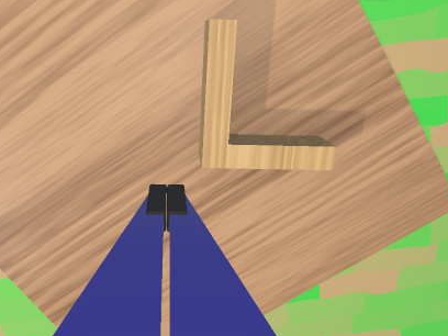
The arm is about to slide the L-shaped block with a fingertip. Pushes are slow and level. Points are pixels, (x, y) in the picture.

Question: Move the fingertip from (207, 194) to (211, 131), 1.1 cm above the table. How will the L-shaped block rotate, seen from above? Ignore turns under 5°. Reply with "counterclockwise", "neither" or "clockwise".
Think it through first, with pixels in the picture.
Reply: In the picture, it goes mostly up.
The center of mass is at (242, 119).
The push's line passes left of the center of mass.
Pushing up, left of the center of mass, turns it clockwise.
Answer: clockwise
